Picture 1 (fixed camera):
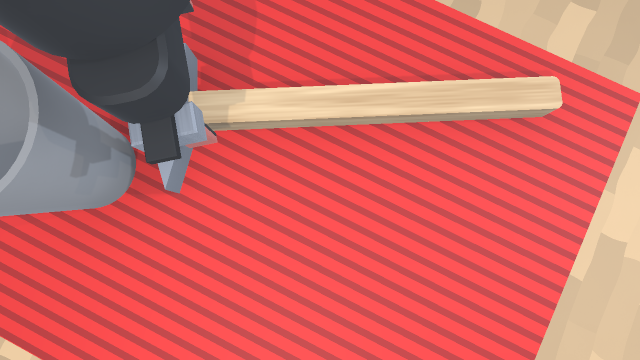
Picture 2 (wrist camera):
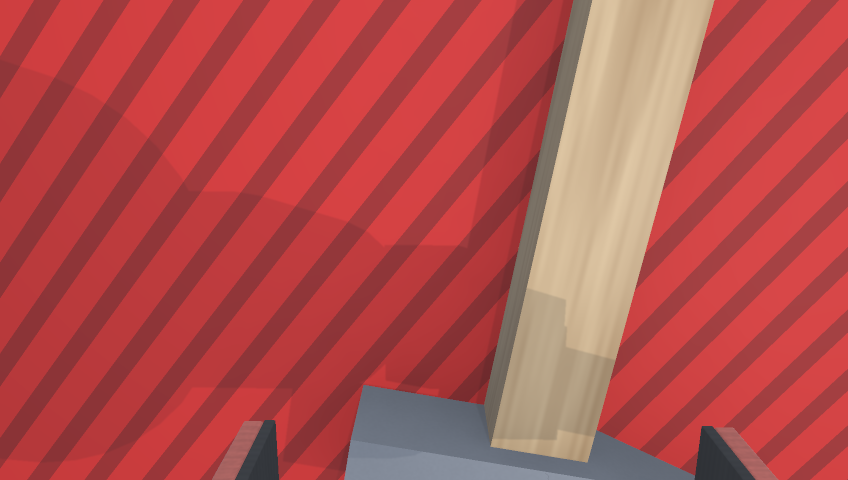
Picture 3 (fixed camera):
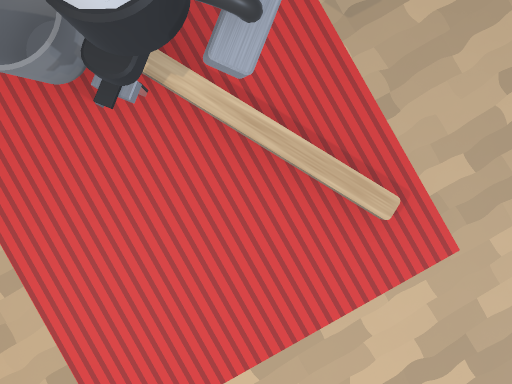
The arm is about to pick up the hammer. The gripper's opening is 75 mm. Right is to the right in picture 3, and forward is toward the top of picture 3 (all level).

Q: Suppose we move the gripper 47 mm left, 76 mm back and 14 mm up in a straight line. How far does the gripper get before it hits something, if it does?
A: All the way
